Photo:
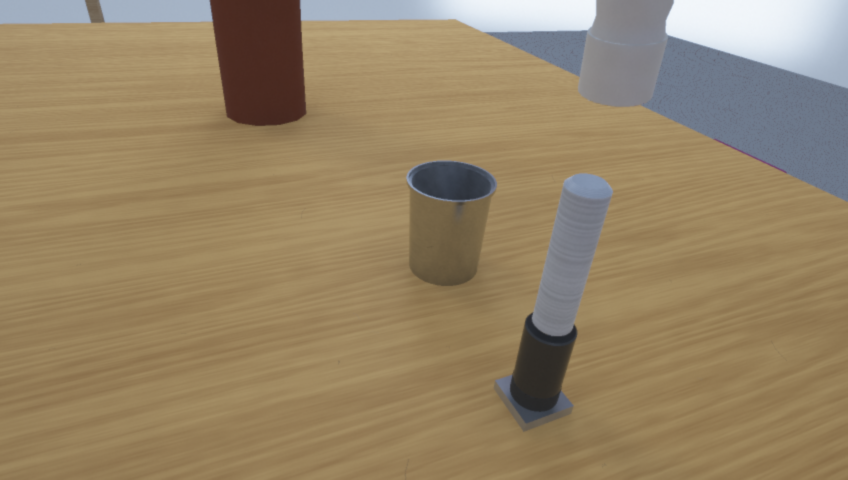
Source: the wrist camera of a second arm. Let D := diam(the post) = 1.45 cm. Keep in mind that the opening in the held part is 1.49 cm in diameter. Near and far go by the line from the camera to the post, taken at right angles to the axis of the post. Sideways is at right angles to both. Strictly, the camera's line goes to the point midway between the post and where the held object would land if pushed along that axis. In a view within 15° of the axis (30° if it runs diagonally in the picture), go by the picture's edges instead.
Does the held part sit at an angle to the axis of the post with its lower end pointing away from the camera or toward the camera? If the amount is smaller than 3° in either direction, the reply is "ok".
away

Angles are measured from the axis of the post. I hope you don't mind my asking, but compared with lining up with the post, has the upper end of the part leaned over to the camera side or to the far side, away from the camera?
Camera side

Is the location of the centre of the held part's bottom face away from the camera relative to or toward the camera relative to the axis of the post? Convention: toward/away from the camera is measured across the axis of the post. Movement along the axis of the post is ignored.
away

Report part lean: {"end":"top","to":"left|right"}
{"end":"top","to":"left"}

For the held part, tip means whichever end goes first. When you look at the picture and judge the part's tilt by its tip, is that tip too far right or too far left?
The tip is too far right.

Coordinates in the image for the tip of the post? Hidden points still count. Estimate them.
(589,181)

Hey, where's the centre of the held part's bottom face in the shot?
(614,92)

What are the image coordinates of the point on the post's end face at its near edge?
(587,188)

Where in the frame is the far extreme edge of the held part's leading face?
(617,79)

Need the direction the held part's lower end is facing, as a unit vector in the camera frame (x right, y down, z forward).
[0.03, 0.78, 0.63]

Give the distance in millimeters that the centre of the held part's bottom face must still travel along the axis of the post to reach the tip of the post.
25.4 mm

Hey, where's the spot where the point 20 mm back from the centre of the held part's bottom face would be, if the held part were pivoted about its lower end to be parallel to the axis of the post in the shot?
(634,15)

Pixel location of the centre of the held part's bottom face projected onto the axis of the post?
(611,97)

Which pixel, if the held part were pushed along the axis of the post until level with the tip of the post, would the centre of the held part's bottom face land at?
(592,174)
